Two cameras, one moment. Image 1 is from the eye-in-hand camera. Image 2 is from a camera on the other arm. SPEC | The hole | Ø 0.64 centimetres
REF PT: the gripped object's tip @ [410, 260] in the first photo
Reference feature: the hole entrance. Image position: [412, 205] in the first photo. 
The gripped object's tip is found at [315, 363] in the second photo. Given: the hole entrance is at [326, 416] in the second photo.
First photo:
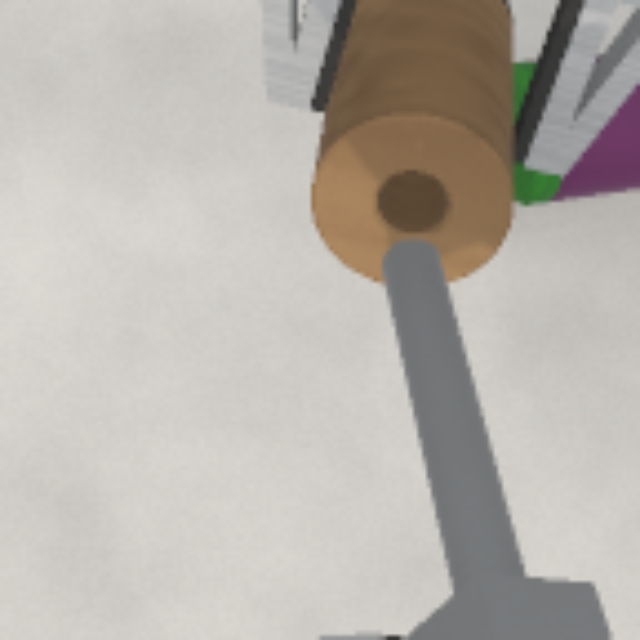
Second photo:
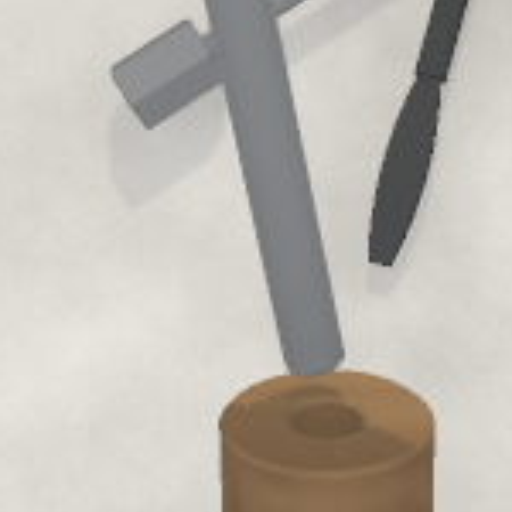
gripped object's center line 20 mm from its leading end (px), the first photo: [443, 395]
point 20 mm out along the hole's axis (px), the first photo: [401, 335]
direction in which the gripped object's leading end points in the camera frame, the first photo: [-0.20, -0.48, 0.85]
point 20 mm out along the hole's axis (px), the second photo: [325, 197]
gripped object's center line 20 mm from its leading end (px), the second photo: [271, 153]
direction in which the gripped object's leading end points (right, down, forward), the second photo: [0.19, 0.91, 0.36]
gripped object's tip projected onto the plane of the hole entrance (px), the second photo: [316, 396]
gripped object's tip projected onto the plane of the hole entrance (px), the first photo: [411, 241]

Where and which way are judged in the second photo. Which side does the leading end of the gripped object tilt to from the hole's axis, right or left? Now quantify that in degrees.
10° right

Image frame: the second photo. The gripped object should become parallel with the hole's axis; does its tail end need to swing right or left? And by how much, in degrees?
10° right

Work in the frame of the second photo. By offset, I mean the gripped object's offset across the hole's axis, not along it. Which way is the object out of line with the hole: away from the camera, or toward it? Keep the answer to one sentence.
It is out of line away from the camera.

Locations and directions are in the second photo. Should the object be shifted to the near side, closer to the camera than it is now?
Yes

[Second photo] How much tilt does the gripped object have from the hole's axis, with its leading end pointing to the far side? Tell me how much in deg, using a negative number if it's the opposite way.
3
